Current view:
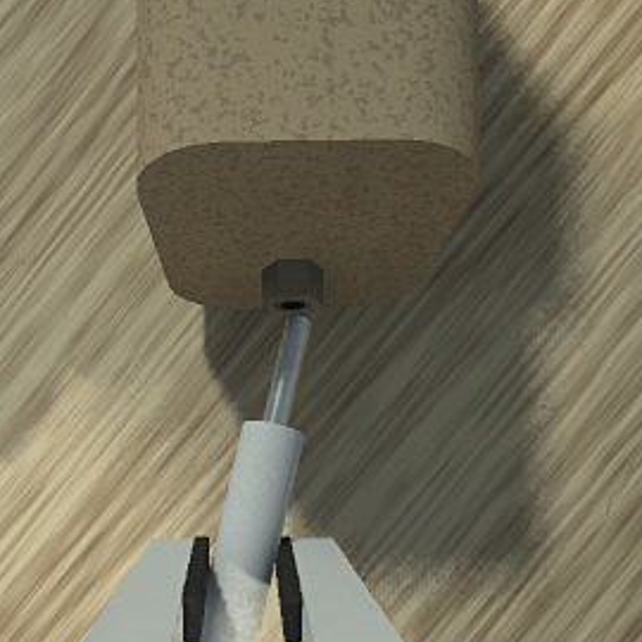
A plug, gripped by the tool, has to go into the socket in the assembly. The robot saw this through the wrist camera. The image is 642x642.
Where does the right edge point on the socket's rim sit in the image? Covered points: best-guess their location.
(305, 305)
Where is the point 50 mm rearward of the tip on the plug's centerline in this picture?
(226, 633)
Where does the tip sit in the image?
(300, 316)
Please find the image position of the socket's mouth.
(292, 305)
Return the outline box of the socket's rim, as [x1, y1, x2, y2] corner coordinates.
[280, 301, 304, 309]
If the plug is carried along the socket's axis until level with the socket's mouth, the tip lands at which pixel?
(300, 281)
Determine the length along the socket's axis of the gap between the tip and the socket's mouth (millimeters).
5.4 mm
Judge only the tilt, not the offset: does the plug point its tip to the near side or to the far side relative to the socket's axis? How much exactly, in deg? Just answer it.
far side, 2°
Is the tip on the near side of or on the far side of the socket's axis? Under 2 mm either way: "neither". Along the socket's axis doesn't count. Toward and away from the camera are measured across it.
near side
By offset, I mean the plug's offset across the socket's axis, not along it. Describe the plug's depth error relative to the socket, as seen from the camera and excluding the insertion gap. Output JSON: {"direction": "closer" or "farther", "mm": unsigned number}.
{"direction": "closer", "mm": 11.0}
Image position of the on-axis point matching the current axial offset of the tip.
(292, 337)
